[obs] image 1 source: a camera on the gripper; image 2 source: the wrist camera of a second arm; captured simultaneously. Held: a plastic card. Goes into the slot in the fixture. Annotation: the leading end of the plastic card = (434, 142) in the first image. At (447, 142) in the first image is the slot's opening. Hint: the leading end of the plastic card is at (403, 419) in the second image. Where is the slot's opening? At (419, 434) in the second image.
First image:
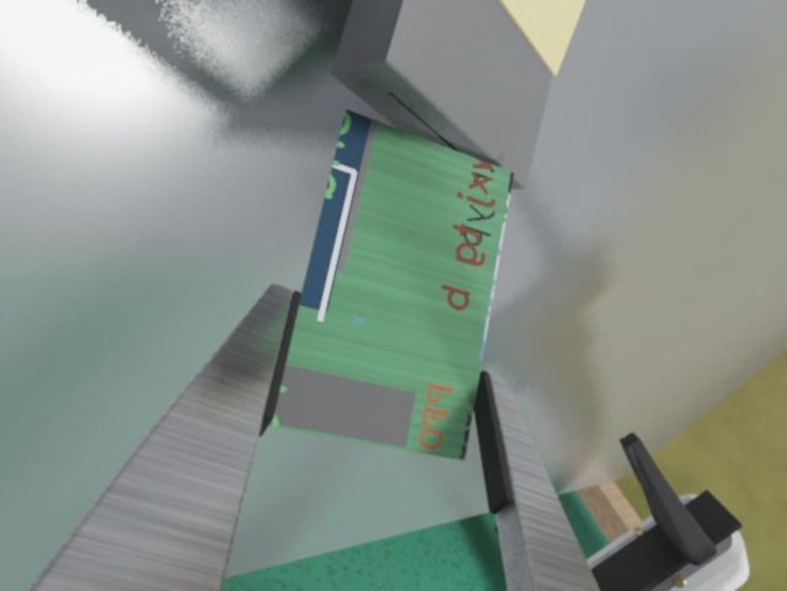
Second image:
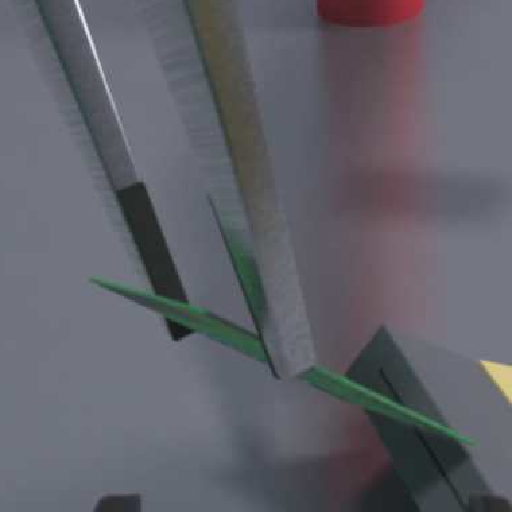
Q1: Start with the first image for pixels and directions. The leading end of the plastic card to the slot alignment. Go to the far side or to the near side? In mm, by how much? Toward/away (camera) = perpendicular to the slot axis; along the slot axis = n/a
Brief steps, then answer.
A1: The first image: tip at (434, 142), slot at (447, 142)
The second image: tip at (403, 419), slot at (419, 434)
Let g be the gap along the axis, d the offset away from the first image's camera, and s the offset to the right in the first image
s ≈ -3.7 mm
In the first image it looks 1.0 mm out along the axis: 0.91 g + 0.41 d + 0.01 s = 1.0
In the second image it looks -2.3 mm across the axis (down is positive): 0.95 d - 0.31 s = -2.3
Solving: g = 2.8 mm, d = -3.6 mm
So: far side, 3.6 mm

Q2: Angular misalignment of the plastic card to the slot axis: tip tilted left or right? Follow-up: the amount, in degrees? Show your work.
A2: Tip at (434, 142)
50 mm back along its center line: (400, 310)
If it were straight, that would be at (388, 309)
The difference has a component of 11.1 px right
At about 3.65 px/mm, that's 11.1 / 3.65 = 3.0 mm
Its rear end leans asin(3.0 / 50) = 3° that way, so its tip points left
So: left, 3°

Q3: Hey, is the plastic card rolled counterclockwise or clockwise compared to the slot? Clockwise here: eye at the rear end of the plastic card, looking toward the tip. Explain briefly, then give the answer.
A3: Across its tip, its midline runs from (350, 111) to (509, 171)
Matched to the slot, that would run from (376, 94) to (479, 181)
So it's rolled about 29° counterclockwise
So: counterclockwise

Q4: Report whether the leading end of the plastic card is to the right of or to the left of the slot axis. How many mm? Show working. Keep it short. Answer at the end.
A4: Tip at (434, 142), slot at (447, 142)
Gap along the axis ≈ 2.8 mm
Pushed straight in, it lands at (436, 134)
Its miss has a component of 12.7 px left
Scale that way ≈ 3.41 px/mm
Offset = 12.7 / 3.41 = 3.7 mm
So: left, 3.7 mm

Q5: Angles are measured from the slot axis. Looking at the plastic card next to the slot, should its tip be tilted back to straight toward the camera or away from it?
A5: Its tip should be tilted back toward the camera.

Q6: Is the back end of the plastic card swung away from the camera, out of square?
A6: No

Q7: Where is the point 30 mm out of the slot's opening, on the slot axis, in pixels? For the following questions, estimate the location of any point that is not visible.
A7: (421, 238)

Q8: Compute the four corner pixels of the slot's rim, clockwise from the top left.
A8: (389, 95), (393, 94), (492, 180), (489, 180)

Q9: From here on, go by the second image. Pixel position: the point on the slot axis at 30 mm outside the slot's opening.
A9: (333, 404)

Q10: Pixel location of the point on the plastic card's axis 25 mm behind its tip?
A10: (337, 387)

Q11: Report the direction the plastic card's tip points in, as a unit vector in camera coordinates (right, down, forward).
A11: [0.70, 0.44, 0.56]

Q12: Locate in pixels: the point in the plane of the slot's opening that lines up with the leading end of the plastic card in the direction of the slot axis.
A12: (410, 422)

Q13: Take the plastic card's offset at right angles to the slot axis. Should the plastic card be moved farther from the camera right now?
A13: No

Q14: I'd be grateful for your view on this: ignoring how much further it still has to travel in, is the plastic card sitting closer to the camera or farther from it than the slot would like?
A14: farther
